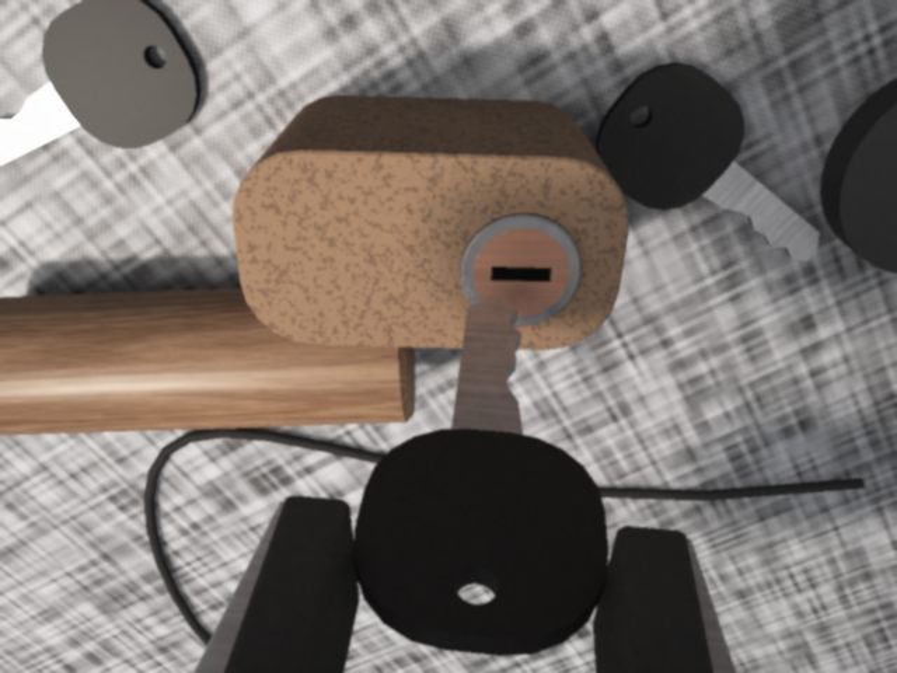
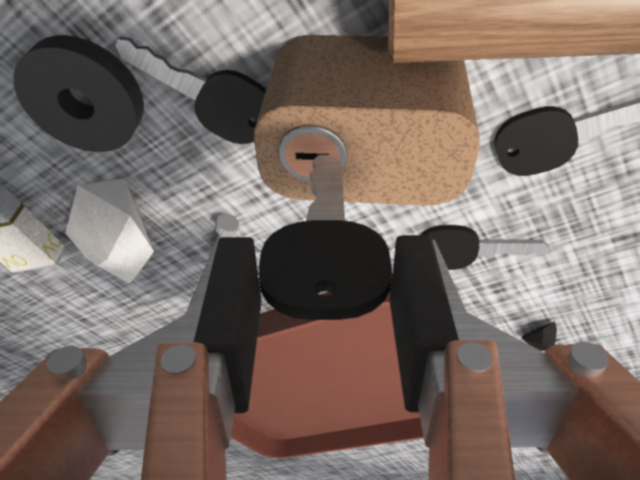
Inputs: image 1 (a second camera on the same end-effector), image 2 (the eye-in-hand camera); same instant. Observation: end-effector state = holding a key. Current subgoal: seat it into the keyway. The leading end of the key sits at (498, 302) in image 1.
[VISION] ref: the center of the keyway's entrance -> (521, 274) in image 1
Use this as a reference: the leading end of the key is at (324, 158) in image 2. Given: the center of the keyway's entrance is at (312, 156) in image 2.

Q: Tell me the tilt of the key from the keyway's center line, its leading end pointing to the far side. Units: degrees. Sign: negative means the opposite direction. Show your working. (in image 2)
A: Leading end at (324, 158)
50 mm back along its center line: (325, 300)
If it were straight, that would be at (301, 323)
The difference has a component of 23.0 px to the near side
At about 3.04 px/mm, that's 23.0 / 3.04 = 7.6 mm
Its rear end leans asin(7.6 / 50) = 9° that way, so its leading end points to the far side
So: +9
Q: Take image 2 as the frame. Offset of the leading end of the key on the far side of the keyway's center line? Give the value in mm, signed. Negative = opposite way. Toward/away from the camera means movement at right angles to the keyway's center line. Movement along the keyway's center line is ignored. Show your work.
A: Image 2: leading end at (324, 158), keyway at (312, 156)
Image 1: leading end at (498, 302), keyway at (521, 274)
Let g be the gap along the axis, d the offset away from image 2's camera, and s the offset to the right in image 2
s ≈ 3.1 mm
In image 2 it looks 0.0 mm out along the axis: 0.63 g + 0.78 d - 0.01 s = 0.0
In image 1 it looks 3.5 mm out along the axis: 0.43 g - 0.83 d - 0.35 s = 3.5
Solving: g = 4.2 mm, d = -3.3 mm
So: -3.3
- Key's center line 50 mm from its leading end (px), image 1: (475, 609)
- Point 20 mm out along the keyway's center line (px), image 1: (534, 340)
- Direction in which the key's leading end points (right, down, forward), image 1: [0.10, -0.61, 0.79]
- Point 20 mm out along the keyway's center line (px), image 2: (303, 208)
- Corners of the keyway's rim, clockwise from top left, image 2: (295, 152), (329, 153), (329, 160), (295, 159)
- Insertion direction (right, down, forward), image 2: [0.09, -0.74, 0.67]
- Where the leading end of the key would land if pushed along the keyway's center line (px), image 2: (325, 148)
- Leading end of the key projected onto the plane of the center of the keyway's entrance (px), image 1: (496, 290)
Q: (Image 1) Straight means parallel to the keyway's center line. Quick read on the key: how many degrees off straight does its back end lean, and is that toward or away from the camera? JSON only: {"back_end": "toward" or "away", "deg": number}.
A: {"back_end": "away", "deg": 7}
